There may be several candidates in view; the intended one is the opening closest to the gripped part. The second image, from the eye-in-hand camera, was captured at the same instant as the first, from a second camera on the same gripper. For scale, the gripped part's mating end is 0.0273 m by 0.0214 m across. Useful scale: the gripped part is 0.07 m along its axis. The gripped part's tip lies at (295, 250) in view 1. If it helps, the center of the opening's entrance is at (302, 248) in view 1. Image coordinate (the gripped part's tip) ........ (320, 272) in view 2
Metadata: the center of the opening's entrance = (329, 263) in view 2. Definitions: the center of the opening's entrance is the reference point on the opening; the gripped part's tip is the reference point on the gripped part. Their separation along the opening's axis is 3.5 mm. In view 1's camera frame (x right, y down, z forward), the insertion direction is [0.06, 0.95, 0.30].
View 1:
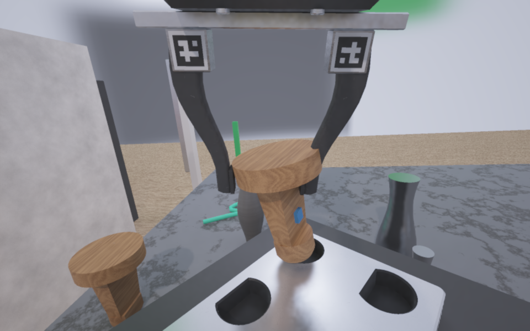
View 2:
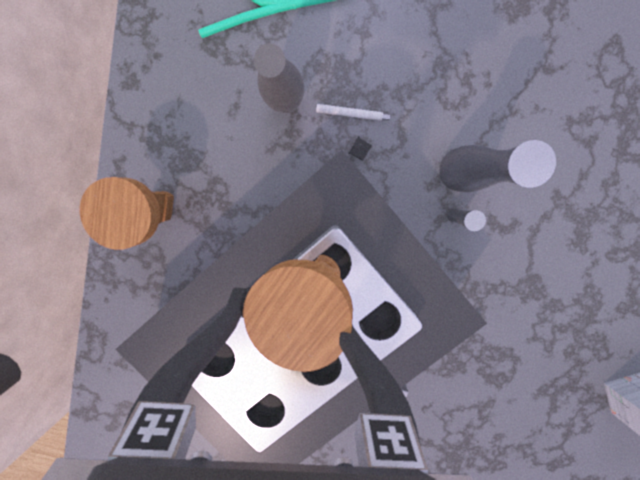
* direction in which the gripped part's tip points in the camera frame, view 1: [0.21, 0.92, 0.32]
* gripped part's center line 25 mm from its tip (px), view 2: (313, 285)
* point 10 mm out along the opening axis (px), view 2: (330, 267)
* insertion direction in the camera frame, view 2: [0.02, -0.15, 0.99]
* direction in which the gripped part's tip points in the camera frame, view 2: [0.17, -0.16, 0.97]
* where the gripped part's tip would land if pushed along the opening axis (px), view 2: (320, 271)
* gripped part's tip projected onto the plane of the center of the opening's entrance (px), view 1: (295, 254)

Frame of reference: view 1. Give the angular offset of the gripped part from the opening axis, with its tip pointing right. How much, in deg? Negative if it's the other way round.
8

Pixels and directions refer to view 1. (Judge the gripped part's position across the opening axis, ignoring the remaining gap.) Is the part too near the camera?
Yes

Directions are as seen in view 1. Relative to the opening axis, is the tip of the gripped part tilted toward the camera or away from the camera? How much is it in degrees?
3° away

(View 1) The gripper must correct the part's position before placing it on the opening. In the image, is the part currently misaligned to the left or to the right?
To the left

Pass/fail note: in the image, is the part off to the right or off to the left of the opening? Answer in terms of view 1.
Off to the left

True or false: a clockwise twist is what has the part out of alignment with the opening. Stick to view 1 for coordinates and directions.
False

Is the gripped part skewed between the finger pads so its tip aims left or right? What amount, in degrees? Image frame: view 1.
13° right
